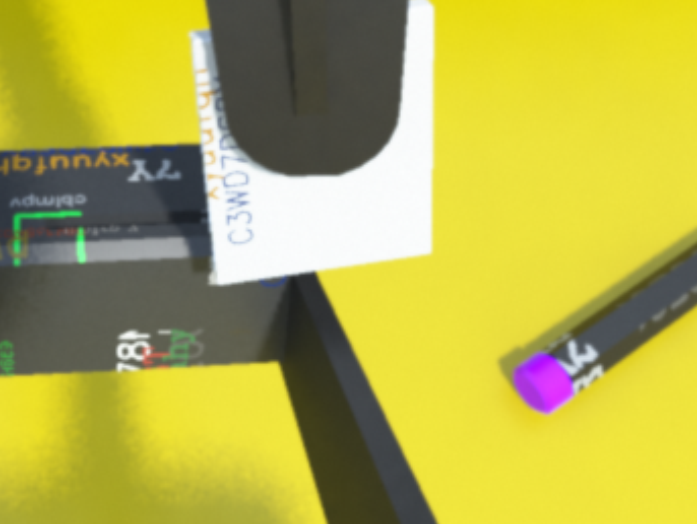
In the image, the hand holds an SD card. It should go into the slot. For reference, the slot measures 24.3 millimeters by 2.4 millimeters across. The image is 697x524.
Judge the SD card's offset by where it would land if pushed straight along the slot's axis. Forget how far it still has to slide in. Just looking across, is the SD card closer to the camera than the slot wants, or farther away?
closer
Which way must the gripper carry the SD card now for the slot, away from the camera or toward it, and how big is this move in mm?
Away from the camera, 7.9 mm.
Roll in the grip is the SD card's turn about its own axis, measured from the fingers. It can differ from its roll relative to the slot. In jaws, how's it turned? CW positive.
-10°
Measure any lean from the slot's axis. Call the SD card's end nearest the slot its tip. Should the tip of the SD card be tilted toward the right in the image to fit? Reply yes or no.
no
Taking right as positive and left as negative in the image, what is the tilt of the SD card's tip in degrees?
7°
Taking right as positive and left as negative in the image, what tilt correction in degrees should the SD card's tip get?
-7°
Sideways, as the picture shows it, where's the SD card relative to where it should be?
Too far right
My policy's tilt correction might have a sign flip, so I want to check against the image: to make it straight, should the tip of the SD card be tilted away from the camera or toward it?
The tip should be tilted toward the camera.
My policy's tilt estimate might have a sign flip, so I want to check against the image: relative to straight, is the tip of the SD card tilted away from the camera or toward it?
The tip is tilted away from the camera.
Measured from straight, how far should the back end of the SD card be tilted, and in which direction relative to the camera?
4°, away from the camera
